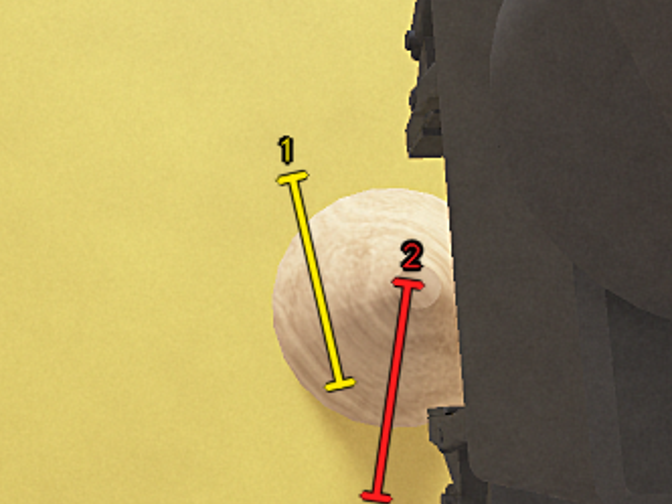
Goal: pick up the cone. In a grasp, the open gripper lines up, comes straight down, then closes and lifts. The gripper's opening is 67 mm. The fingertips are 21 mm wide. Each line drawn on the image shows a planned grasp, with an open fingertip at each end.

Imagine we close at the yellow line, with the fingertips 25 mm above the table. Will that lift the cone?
No
